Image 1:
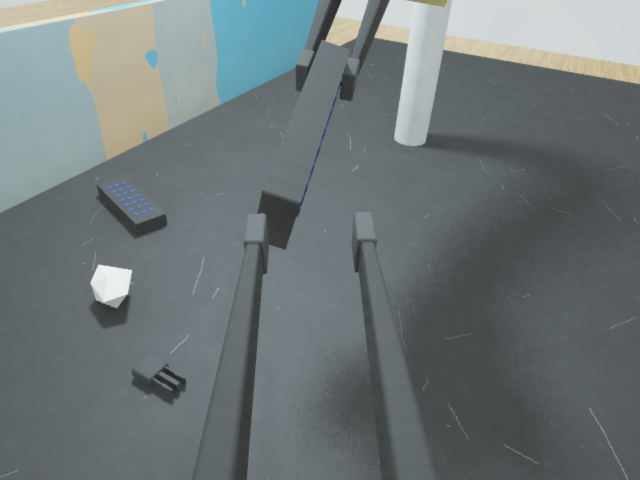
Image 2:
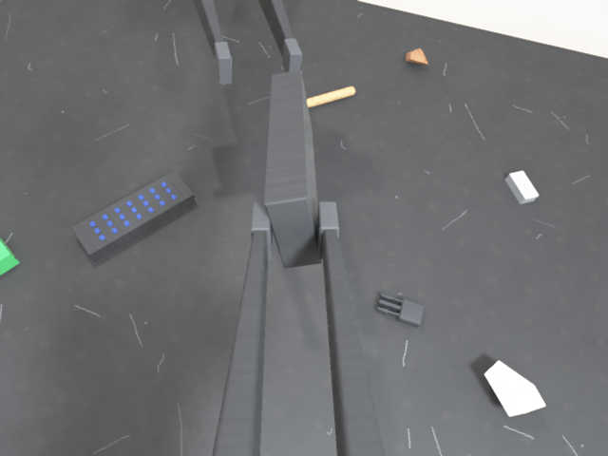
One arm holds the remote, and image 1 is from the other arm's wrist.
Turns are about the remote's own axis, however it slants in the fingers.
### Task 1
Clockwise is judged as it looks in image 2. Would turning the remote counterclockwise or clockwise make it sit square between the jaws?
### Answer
Clockwise

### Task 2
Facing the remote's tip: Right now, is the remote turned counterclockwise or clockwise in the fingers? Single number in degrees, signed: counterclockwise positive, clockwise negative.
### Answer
-10

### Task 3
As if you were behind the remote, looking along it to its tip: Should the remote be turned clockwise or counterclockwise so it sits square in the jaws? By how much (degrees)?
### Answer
10° clockwise

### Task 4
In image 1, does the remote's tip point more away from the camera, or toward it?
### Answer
Toward

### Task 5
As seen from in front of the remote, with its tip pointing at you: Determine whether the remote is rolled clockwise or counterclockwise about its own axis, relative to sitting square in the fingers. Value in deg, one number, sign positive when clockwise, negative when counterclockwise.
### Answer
10
